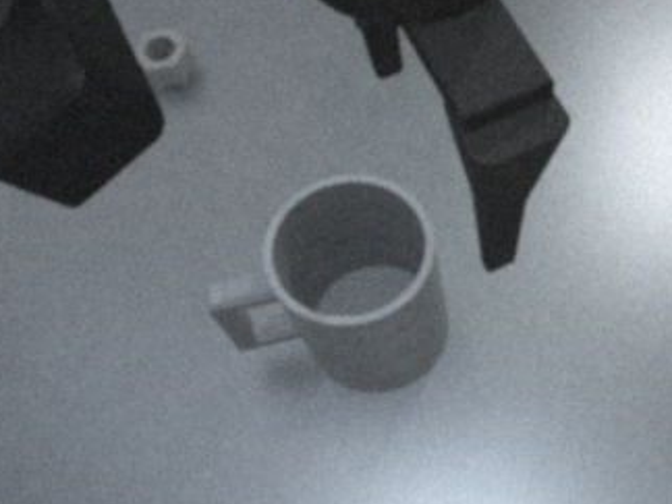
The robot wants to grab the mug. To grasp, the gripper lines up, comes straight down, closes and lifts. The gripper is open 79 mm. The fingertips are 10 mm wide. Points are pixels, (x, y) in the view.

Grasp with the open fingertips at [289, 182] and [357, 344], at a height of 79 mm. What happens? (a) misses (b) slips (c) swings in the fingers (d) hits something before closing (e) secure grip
a
